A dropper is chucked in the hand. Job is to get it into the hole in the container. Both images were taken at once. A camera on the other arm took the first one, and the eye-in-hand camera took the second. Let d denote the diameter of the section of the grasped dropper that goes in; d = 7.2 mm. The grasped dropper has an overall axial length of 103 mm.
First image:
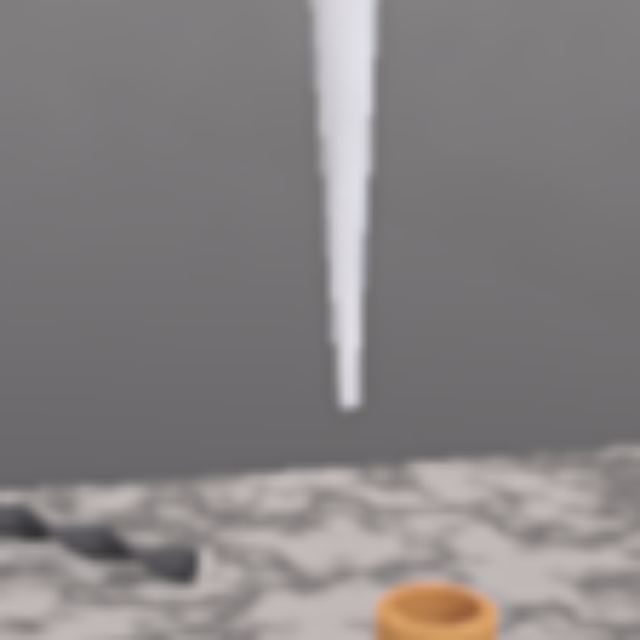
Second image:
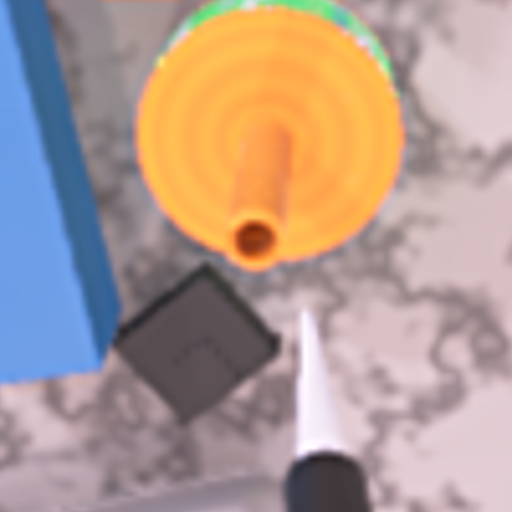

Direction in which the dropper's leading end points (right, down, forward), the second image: [0.06, -0.24, 0.97]
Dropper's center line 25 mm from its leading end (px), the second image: [314, 380]
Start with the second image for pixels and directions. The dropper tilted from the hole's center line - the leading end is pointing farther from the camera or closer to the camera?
Farther
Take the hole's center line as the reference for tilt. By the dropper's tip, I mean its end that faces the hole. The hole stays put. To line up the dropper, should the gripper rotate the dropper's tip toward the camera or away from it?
Rotate the tip 3° toward the camera.
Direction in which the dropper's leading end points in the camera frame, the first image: [0.07, 0.86, 0.51]
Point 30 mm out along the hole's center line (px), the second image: [245, 314]
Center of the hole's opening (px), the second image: [255, 240]
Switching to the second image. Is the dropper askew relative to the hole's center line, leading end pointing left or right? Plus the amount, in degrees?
3 degrees left
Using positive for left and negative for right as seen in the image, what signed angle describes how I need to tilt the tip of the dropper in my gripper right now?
-3°
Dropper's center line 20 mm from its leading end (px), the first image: [345, 187]
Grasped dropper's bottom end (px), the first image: [347, 404]
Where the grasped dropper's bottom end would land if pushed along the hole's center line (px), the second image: [308, 273]
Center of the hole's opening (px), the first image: [437, 606]
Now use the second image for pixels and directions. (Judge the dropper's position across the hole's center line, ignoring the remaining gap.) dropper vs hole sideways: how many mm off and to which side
10 mm, right
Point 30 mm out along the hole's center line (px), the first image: [460, 285]
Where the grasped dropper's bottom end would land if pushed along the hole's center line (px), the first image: [339, 571]
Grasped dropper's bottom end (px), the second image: [307, 313]
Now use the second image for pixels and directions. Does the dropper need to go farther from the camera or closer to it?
Closer to the camera, by 5 mm.
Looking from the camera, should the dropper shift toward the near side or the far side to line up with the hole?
Near side
